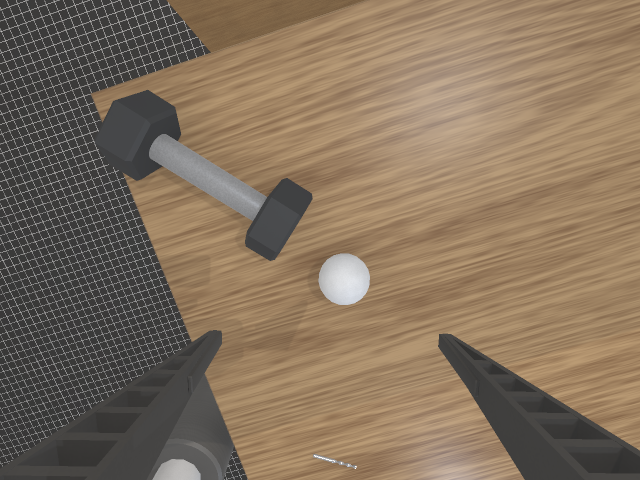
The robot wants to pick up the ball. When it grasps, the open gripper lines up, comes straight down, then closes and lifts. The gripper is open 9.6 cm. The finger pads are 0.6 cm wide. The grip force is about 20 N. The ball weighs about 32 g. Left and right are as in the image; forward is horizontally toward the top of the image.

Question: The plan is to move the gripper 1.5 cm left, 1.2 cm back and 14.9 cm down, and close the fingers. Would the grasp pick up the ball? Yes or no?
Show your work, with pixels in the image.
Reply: Open fingertips: (255, 271) and (362, 273)
Their height above the table: 2.7 cm
Way in: a finger hits the ball at (364, 280).
Answer: No

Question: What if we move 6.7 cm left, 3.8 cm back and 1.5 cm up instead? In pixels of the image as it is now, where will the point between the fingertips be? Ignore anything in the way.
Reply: (170, 440)

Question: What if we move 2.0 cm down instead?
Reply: (329, 319)
